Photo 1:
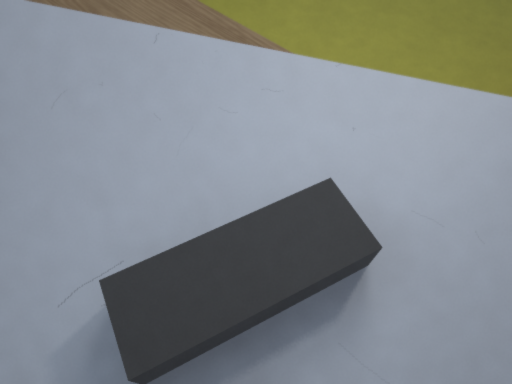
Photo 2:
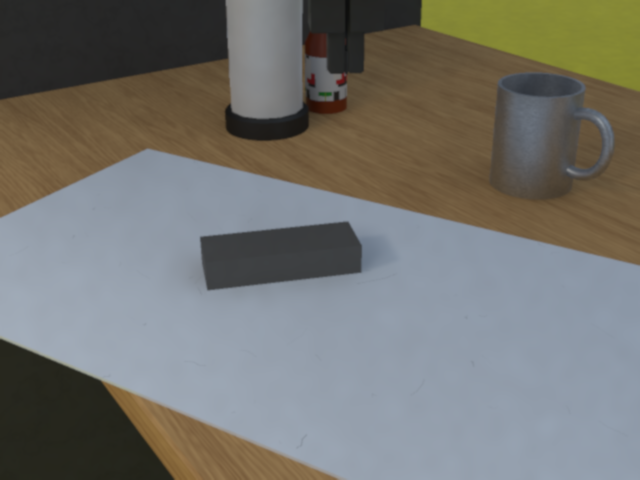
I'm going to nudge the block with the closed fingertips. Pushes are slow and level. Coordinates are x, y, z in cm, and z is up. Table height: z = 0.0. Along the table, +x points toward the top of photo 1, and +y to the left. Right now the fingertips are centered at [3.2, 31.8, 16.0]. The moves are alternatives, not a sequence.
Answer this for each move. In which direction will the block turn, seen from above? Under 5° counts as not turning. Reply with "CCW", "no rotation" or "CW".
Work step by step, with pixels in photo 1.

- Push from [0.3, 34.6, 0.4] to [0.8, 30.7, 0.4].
Center of mass: [245, 272]
Path: [63, 301] to [151, 290]
Looking along the push, its line passes 0.1 cm right of the center of mass.
That leaves almost no lever to turn it.
Answer: no rotation

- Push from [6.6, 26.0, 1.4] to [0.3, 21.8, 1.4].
Center of mass: [245, 272]
Path: [254, 174] to [352, 295]
Looking along the push, its line passes 3.2 cm left of the center of mass.
Pushing on the left turns it clockwise.
Answer: CW

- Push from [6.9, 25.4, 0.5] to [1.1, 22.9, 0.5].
Center of mass: [245, 272]
Path: [266, 178] to [321, 283]
Looking along the push, its line passes 3.1 cm left of the center of mass.
Pushing on the left turns it clockwise.
Answer: CW

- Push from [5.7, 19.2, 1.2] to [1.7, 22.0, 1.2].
Center of mass: [245, 272]
Path: [387, 192] to [343, 266]
Looking along the push, its line passes 3.5 cm left of the center of mass.
Pushing on the left turns it clockwise.
Answer: CW
